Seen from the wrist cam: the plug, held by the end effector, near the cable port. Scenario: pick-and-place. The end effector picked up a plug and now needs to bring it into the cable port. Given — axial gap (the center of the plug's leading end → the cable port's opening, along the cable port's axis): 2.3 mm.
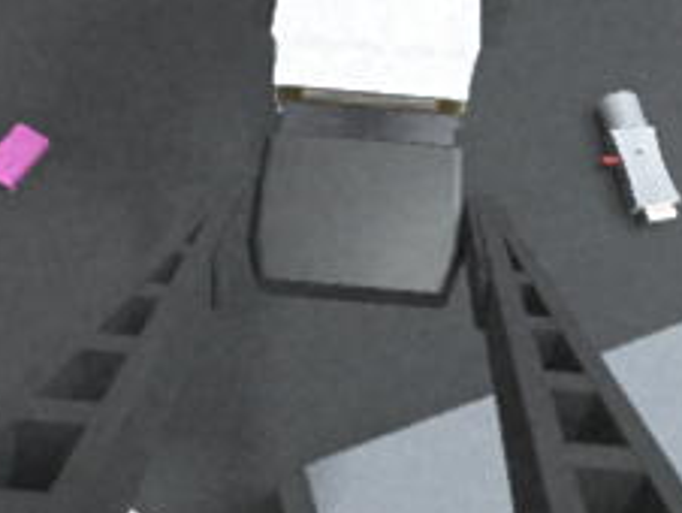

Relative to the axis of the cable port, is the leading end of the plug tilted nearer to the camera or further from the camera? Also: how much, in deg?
0.0 deg
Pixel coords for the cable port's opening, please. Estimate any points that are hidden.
(369, 105)
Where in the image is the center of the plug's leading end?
(368, 116)
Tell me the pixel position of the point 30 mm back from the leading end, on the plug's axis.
(352, 285)
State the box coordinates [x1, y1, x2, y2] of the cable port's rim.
[283, 87, 457, 122]
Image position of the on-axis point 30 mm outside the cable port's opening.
(354, 271)
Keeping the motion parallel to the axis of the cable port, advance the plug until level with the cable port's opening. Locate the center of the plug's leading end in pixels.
(369, 105)
